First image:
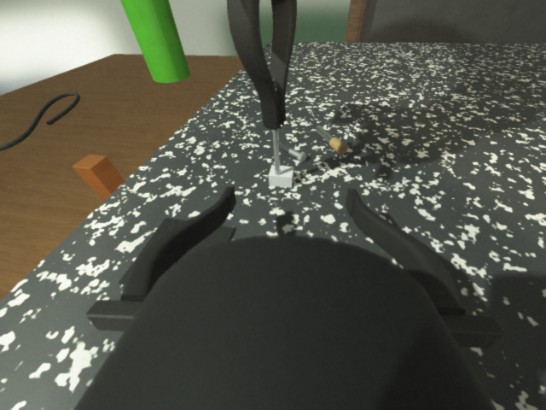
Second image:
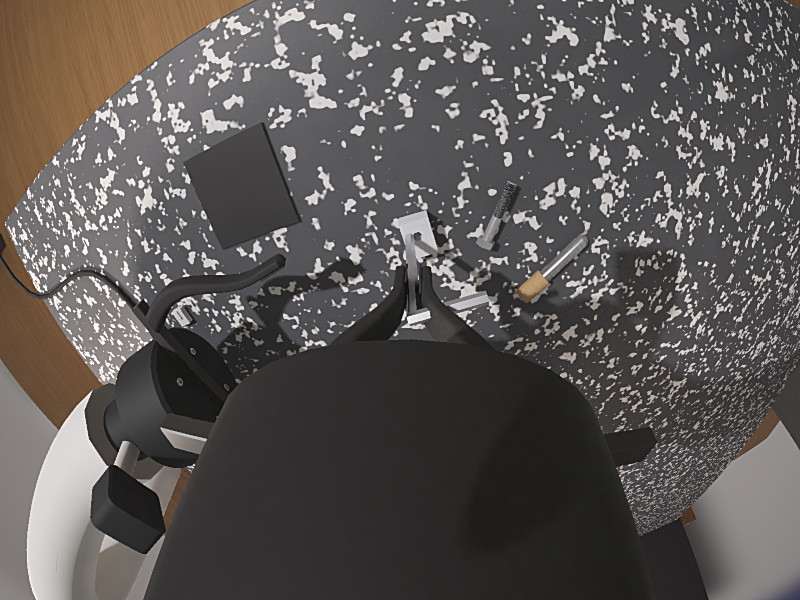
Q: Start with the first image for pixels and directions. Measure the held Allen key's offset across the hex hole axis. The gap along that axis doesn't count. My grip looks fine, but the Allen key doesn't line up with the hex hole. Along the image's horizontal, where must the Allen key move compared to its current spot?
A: To the right of it.

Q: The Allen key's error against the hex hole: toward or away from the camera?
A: Toward

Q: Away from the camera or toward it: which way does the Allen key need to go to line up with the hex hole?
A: away
